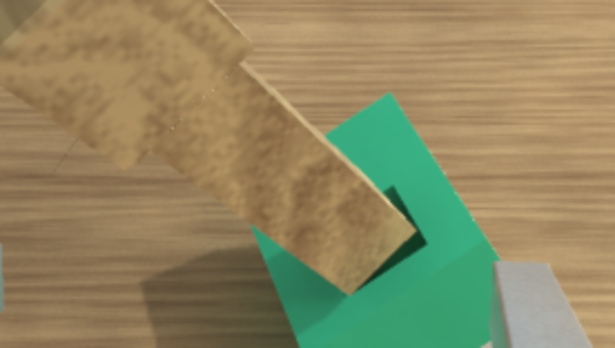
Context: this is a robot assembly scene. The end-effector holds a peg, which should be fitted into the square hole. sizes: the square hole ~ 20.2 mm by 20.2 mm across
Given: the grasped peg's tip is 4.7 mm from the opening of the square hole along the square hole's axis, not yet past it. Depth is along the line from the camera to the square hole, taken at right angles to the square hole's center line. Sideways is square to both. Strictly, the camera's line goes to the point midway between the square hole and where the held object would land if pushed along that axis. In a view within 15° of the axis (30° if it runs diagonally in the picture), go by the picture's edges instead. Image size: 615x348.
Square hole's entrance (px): (370, 239)
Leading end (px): (358, 234)
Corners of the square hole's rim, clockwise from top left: (315, 235), (393, 184), (428, 244), (345, 298)
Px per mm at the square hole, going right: 4.8
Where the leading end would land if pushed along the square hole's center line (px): (368, 247)
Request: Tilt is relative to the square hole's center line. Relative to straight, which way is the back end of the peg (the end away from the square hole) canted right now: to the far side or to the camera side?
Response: Camera side
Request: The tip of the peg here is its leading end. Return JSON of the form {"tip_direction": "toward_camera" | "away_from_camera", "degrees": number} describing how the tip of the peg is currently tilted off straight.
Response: {"tip_direction": "away_from_camera", "degrees": 8.8}
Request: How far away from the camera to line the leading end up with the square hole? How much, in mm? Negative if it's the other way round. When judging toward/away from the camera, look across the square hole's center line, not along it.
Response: 1
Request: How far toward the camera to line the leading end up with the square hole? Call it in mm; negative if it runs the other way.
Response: -1
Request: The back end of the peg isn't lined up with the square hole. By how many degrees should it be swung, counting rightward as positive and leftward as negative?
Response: +6.5°
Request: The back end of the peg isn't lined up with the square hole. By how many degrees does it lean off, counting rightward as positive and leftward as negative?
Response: -6.5°
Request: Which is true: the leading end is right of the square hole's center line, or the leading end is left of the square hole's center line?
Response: Left
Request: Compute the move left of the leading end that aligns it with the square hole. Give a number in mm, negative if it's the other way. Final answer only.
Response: -1
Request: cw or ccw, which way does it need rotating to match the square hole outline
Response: cw
